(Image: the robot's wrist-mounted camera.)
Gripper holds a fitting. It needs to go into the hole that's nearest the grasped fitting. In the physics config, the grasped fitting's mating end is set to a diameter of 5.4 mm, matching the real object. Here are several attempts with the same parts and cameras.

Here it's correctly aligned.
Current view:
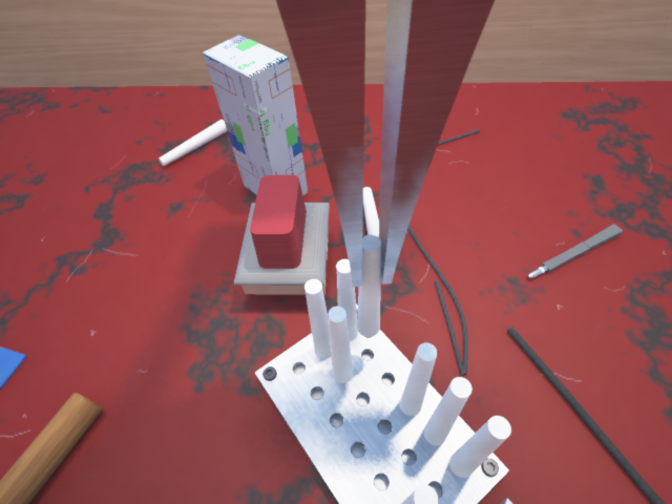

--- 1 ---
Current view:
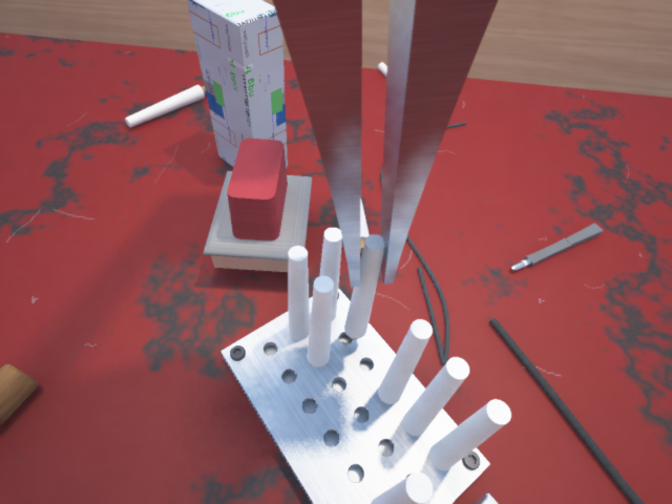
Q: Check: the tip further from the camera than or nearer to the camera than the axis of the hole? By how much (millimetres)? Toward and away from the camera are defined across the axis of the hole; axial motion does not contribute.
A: 0.5 mm nearer
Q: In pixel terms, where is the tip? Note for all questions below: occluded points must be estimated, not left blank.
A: [354, 334]
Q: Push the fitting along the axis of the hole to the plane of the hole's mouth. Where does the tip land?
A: [352, 340]
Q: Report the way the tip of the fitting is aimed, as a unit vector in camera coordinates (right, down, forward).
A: [-0.07, 0.62, 0.78]

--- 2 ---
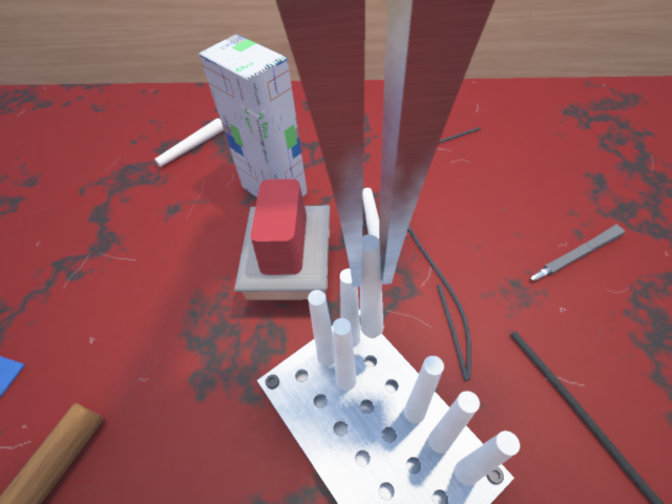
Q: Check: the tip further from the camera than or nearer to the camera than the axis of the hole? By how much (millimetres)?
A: 3.3 mm further
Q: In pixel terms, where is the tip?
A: [372, 333]
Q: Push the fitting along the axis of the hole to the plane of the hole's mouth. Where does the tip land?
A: [371, 354]
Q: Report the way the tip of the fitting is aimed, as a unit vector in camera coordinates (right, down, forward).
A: [0.08, 0.61, 0.79]

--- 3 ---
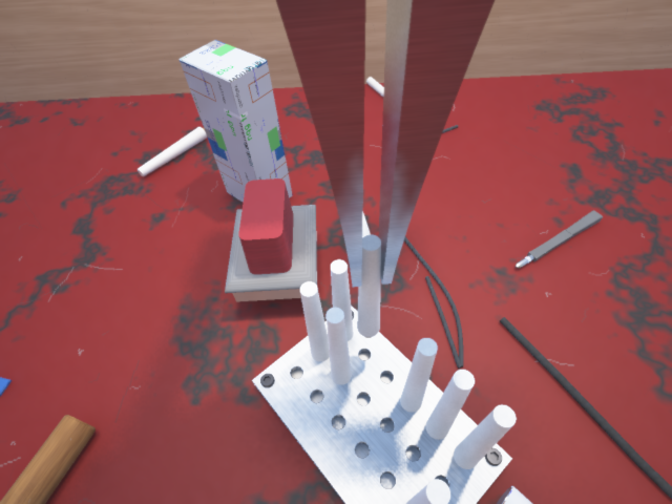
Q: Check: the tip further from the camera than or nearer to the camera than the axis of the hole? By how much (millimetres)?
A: 0.1 mm nearer
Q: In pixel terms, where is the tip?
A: [368, 333]
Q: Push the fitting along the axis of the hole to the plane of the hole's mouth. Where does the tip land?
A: [367, 354]
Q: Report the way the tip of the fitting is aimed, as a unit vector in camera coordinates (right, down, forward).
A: [0.05, 0.61, 0.79]

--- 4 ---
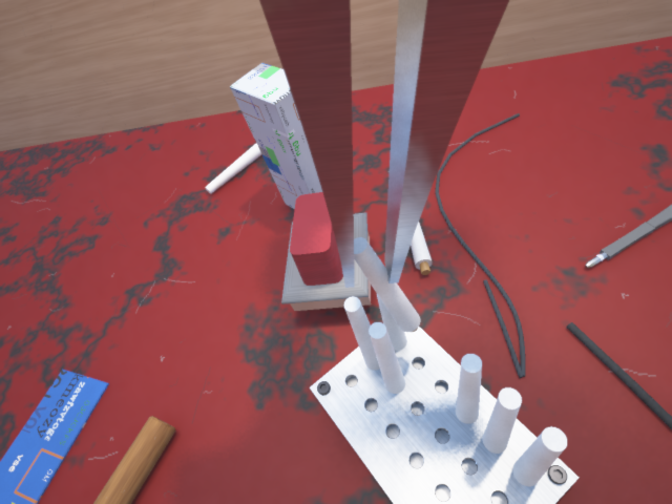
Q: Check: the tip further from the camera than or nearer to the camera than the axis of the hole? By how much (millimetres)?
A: 4.8 mm further
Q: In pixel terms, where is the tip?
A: [412, 326]
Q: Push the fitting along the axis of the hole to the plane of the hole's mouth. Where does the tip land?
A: [417, 353]
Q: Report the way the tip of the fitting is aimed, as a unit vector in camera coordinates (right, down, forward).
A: [0.41, 0.54, 0.73]

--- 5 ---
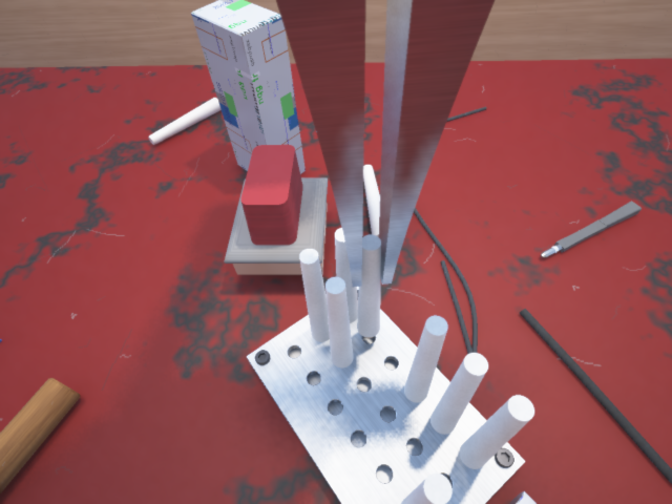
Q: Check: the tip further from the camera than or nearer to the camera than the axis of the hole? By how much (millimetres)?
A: 0.1 mm nearer
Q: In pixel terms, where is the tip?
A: [368, 333]
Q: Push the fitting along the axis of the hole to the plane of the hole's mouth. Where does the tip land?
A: [368, 337]
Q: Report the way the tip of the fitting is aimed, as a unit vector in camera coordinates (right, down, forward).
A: [0.05, 0.61, 0.79]

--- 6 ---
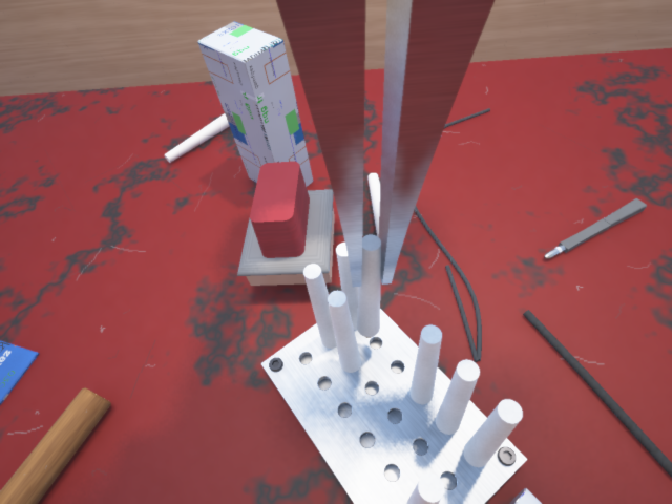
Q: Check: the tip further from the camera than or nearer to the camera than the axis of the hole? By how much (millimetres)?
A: 1.7 mm nearer
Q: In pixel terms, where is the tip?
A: [368, 332]
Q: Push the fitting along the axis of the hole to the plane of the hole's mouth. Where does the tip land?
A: [369, 346]
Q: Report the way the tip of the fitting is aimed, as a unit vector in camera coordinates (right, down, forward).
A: [0.05, 0.61, 0.79]
